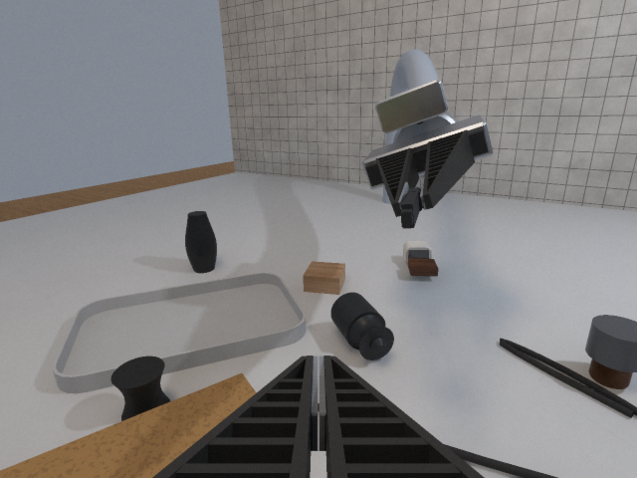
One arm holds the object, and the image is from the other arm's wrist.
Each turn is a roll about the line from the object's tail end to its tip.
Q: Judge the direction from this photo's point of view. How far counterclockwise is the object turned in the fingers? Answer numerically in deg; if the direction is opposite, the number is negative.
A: -11.7
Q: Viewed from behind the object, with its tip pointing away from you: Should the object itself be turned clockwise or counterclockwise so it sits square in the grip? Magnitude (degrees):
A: Clockwise, 11.7 deg
